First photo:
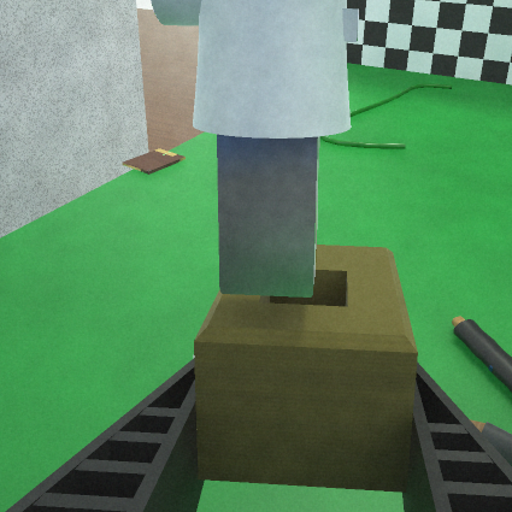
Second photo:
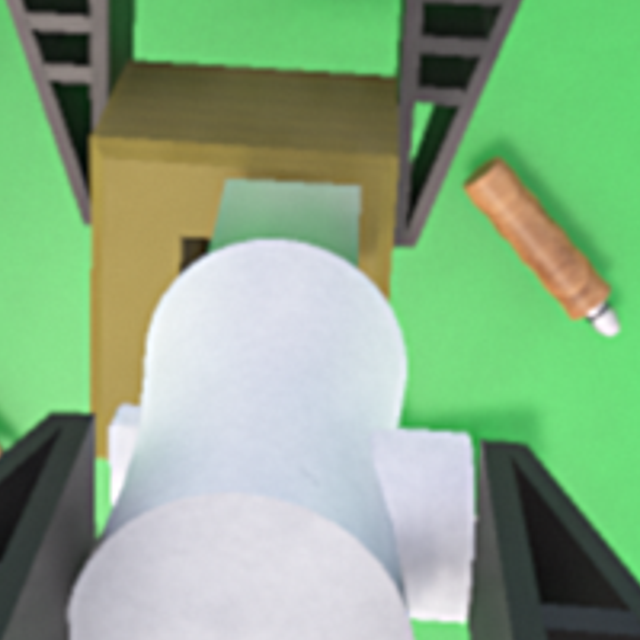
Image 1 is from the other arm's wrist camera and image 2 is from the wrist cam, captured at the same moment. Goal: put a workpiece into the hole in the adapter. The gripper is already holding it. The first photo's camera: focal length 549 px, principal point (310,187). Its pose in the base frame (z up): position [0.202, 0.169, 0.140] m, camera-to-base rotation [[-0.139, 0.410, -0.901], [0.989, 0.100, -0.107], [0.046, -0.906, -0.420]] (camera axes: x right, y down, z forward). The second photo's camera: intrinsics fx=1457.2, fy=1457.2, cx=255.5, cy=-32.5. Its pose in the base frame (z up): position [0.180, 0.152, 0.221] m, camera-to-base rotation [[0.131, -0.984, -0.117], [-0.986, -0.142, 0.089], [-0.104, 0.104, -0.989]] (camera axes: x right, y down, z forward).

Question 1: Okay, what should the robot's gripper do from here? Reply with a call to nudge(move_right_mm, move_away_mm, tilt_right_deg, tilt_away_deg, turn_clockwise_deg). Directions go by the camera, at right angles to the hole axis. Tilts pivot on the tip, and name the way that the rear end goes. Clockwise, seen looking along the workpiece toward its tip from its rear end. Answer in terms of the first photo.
nudge(4.8, 8.8, 0, 0, 1)
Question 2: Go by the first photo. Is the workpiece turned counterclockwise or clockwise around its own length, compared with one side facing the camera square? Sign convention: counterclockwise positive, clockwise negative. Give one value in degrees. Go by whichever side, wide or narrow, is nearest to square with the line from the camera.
-6
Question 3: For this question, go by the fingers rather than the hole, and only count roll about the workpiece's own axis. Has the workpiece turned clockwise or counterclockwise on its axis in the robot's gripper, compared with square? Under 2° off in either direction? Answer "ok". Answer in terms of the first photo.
ok
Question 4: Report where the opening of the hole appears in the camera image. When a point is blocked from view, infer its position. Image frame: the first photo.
(305,285)
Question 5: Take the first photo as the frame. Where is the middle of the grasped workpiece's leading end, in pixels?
(271,277)
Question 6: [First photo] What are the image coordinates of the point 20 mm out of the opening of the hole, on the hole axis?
(309,154)
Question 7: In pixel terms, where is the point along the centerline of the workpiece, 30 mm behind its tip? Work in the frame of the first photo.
(273,42)
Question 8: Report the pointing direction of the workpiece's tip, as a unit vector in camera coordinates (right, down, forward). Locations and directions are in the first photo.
[-0.03, 0.97, 0.25]
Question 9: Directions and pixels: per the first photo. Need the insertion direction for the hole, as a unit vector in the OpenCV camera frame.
[-0.03, 0.97, 0.25]
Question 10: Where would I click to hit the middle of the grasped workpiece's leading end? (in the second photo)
(291,240)
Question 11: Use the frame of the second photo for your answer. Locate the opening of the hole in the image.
(246,301)
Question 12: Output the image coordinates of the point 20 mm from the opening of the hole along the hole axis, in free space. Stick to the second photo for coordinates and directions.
(224,427)
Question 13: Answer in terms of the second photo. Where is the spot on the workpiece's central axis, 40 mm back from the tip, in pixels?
(253,541)
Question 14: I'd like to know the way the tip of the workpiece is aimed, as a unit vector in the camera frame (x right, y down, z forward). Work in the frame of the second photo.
[0.08, -0.28, 0.96]
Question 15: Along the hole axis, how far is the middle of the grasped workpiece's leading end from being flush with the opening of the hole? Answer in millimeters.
5.2 mm
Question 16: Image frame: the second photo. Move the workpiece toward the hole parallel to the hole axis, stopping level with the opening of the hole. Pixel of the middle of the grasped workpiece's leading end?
(294,214)
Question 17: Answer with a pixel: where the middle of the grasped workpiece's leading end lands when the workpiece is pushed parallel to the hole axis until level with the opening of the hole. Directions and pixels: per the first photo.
(271,313)
